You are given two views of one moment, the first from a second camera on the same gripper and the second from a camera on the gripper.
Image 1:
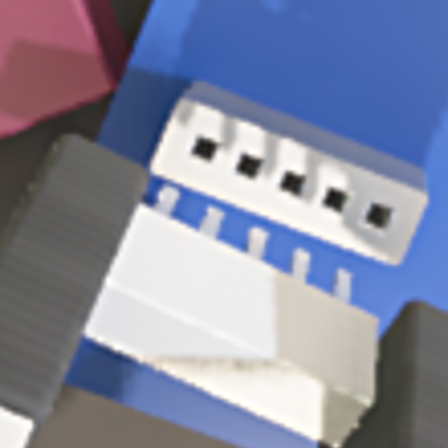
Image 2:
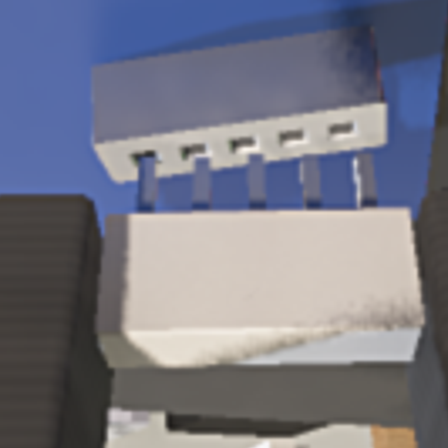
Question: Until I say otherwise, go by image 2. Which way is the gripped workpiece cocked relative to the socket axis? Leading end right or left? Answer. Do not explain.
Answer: right

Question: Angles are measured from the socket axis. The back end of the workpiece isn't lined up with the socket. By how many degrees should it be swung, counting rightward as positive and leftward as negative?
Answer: +3.8°

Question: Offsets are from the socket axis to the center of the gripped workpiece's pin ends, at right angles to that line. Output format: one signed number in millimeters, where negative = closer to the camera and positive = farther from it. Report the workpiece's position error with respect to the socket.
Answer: -5.1

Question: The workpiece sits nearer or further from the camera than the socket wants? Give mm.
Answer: Nearer, 5.1 mm.

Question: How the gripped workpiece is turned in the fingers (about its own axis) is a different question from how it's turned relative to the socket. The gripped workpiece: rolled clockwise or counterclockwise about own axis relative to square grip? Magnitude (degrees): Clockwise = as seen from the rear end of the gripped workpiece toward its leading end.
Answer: 0.0°

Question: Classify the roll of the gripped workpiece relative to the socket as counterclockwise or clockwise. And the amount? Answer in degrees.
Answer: 7.1° clockwise

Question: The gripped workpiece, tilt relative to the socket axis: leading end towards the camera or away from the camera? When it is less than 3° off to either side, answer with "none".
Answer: away
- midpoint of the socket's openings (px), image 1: (291, 183)
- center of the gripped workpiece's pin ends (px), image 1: (256, 235)
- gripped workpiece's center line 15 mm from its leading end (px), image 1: (234, 328)
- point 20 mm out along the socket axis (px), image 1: (275, 254)
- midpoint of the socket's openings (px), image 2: (243, 144)
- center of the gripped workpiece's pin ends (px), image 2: (256, 159)
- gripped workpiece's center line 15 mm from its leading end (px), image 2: (259, 293)
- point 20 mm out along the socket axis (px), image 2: (263, 330)
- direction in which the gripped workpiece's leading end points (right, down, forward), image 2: [-0.03, -0.84, 0.55]
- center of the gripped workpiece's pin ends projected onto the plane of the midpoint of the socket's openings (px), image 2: (251, 118)
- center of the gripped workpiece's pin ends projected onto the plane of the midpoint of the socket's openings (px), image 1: (261, 220)

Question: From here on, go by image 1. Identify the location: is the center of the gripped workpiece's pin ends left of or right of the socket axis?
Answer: left

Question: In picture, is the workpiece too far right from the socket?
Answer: No
